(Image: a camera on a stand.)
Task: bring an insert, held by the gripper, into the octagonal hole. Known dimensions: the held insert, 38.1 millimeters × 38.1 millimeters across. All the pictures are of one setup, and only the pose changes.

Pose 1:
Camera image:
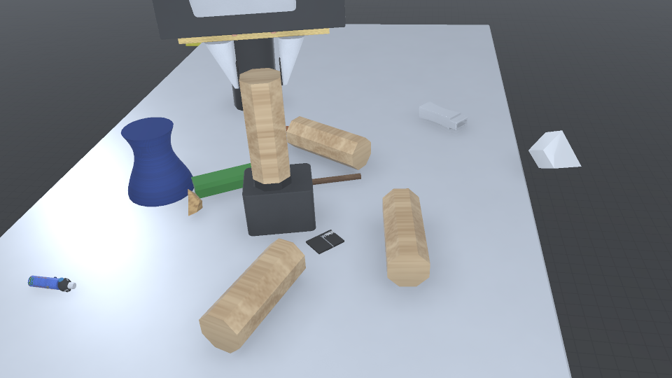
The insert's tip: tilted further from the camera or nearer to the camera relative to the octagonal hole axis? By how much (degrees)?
0°
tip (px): (271, 173)
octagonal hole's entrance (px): (272, 180)

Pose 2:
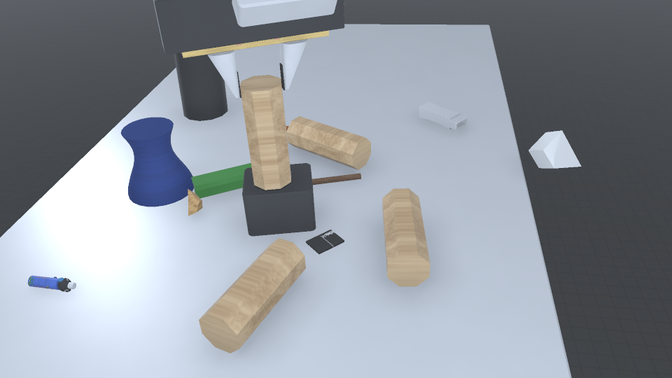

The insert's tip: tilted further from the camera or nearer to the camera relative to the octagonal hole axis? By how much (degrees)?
0°
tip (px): (272, 179)
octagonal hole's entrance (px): (272, 180)

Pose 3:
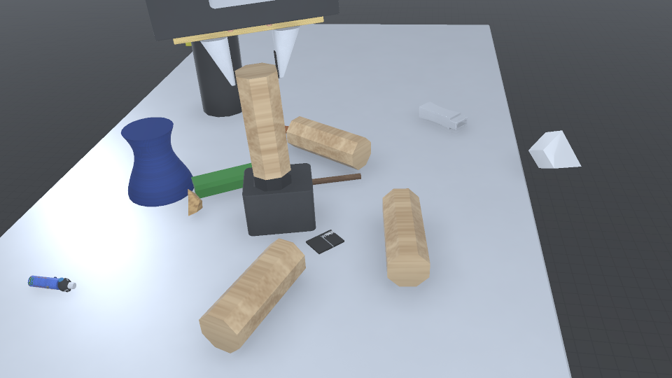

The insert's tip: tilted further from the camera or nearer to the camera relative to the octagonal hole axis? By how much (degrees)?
nearer, 1°
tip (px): (271, 169)
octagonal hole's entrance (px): (272, 180)

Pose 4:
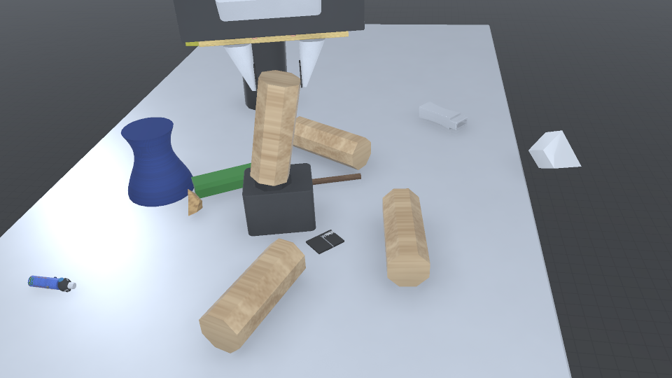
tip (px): (269, 175)
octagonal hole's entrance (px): (272, 180)

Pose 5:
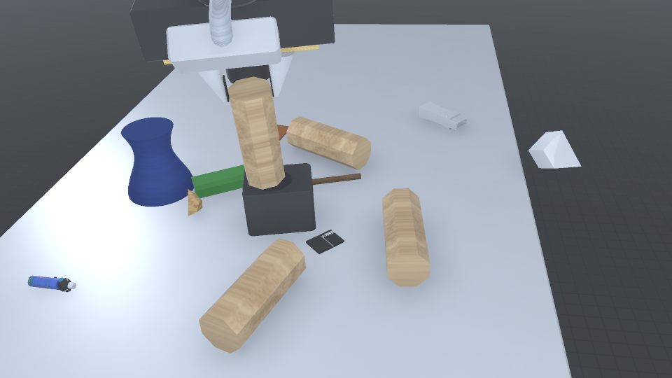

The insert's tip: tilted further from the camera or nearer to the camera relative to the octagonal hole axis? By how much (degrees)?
further, 10°
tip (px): (265, 176)
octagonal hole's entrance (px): (272, 180)

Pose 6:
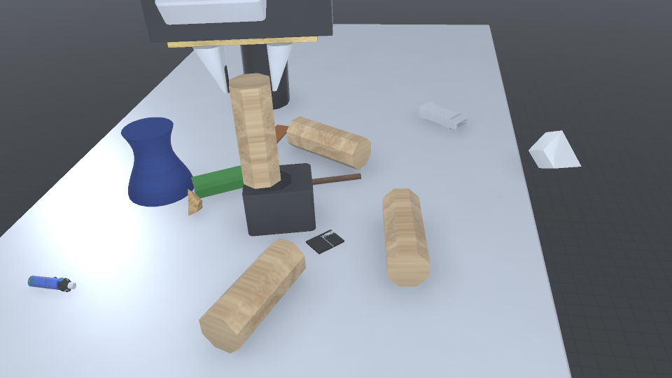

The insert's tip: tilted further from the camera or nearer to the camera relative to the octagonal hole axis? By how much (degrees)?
0°
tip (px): (262, 178)
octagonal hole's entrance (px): (272, 180)

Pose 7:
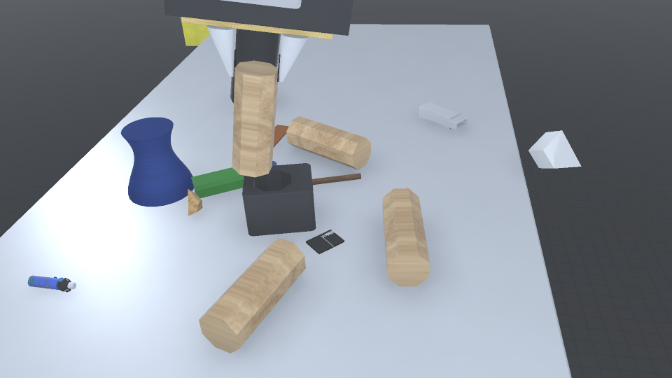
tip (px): (252, 166)
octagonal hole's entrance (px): (272, 180)

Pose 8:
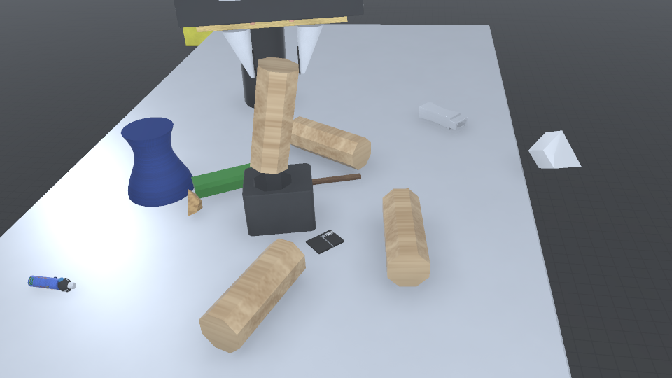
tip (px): (268, 163)
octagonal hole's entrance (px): (272, 180)
